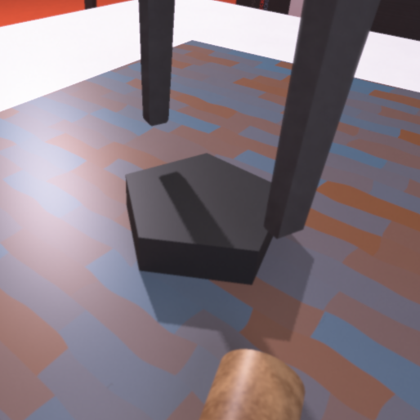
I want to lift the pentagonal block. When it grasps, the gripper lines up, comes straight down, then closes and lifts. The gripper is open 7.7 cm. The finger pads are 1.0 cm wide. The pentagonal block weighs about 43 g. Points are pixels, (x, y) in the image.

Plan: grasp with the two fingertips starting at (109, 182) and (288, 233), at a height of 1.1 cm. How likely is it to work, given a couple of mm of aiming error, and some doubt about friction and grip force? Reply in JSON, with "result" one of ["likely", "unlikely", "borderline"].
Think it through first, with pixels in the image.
Way in: clear.
The fingers overlap it by 0.6 cm from their tips.
Width at the pads: 6.2 cm
Once gripped, the pads press on it head-on.
Weight: about 43 g
Center of mass: (200, 213), 0.2 cm horizontally from the middle of where it's gripped
The pads can hold that.
Answer: {"result": "likely"}
